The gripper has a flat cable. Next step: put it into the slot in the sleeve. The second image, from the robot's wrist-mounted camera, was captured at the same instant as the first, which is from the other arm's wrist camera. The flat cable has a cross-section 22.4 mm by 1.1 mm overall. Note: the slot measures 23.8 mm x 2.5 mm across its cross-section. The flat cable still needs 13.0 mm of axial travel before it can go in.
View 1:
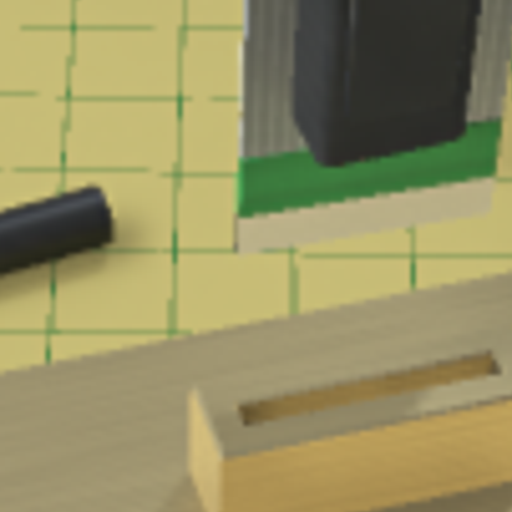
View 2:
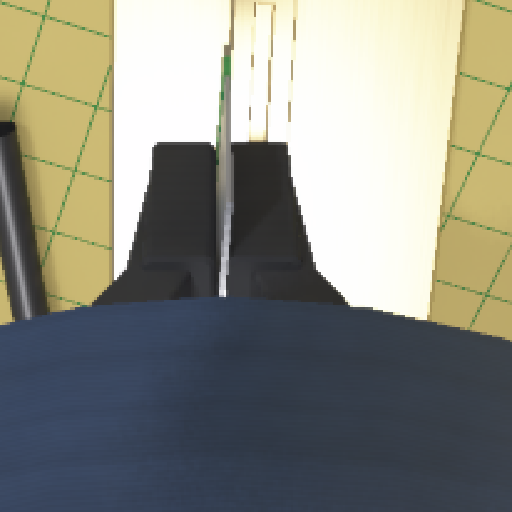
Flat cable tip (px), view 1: (362, 230)
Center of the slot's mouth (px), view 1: (371, 387)
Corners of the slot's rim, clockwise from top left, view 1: (238, 403), (492, 352), (502, 370), (246, 422)
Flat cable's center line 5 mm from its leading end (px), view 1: (367, 184)
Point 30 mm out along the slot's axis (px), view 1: (398, 110)
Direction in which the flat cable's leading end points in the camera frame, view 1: [0.00, 0.58, 0.82]
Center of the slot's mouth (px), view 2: (260, 82)
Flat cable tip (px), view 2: (221, 120)
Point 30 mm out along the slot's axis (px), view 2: (268, 186)
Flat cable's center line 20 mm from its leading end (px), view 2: (221, 195)
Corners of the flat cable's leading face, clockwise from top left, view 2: (222, 43), (231, 44), (219, 194), (211, 193)
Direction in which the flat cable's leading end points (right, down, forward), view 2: [0.00, -0.39, 0.92]
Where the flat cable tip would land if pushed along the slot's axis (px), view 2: (221, 80)
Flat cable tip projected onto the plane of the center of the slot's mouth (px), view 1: (352, 342)

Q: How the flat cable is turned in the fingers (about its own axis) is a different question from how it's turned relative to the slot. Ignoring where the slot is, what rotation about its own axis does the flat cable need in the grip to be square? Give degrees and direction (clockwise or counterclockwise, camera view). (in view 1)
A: 4° counterclockwise

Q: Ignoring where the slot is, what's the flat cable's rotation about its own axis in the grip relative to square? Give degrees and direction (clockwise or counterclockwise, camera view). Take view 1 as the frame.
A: 4° clockwise

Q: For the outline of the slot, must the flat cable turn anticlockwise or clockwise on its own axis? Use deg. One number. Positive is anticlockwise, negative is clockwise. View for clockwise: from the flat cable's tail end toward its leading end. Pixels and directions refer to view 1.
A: 2

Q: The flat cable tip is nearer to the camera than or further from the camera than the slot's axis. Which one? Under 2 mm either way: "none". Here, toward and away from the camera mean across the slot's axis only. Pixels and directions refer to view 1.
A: Further

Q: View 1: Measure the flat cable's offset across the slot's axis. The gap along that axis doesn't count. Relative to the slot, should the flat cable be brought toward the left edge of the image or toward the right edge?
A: It should be brought toward the right edge.

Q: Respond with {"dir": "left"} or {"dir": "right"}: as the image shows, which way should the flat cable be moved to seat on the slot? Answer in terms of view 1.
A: {"dir": "right"}
